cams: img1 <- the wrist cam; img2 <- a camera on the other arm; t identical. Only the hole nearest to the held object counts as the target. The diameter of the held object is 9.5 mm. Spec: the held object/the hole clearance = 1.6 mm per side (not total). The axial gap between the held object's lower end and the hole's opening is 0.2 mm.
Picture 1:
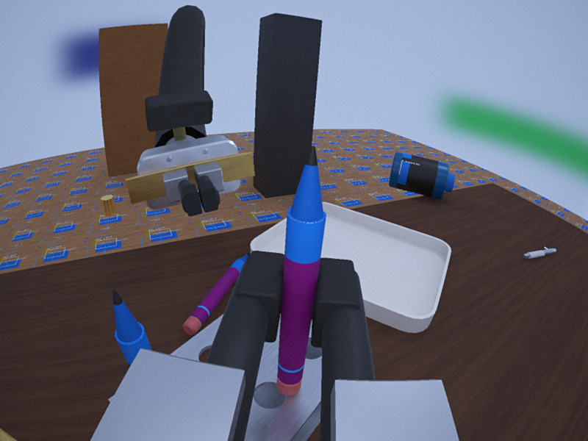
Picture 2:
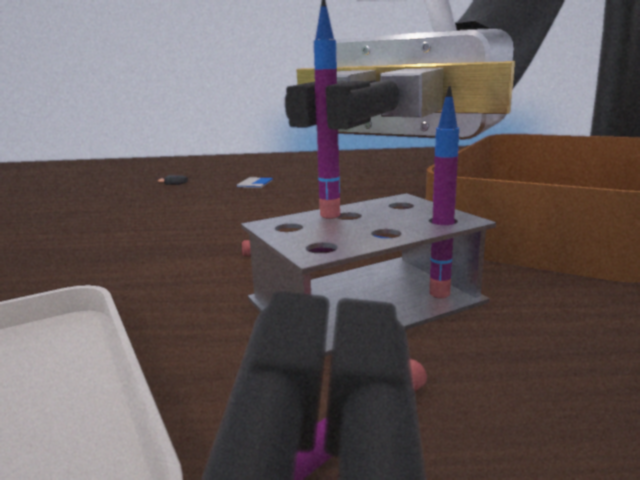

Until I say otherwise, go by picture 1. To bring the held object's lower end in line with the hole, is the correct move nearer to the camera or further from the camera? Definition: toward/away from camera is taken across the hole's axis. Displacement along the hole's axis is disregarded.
Nearer
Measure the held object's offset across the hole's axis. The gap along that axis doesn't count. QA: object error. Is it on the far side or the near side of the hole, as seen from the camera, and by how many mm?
Far side, 4.4 mm
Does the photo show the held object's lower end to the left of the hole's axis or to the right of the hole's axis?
Right
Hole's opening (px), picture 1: (269,394)
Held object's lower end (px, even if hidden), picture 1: (288,386)
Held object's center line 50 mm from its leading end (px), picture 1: (298,295)
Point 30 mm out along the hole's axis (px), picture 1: (270,349)
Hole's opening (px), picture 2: (348,216)
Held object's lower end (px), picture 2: (330,216)
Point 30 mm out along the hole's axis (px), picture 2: (347,151)
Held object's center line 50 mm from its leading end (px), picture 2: (326,104)
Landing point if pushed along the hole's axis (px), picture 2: (330,216)
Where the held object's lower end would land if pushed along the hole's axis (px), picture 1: (288,387)
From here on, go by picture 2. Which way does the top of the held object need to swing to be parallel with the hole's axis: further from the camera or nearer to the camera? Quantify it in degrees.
0°
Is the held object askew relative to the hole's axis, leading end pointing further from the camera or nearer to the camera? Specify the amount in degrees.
0°
